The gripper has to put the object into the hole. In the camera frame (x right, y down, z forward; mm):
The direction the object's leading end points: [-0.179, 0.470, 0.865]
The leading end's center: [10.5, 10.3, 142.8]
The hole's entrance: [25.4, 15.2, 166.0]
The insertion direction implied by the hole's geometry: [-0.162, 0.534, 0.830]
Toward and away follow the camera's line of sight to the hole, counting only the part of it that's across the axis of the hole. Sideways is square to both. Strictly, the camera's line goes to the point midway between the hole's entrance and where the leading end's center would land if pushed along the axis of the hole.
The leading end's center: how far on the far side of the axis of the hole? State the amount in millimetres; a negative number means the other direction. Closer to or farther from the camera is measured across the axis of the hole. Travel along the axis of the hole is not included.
-16
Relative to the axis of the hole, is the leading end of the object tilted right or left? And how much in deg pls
Left, 2.9 degrees
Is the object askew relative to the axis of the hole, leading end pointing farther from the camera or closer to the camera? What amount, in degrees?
Farther, 3.2 degrees
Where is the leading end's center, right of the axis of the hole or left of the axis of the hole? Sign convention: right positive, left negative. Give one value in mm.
-12
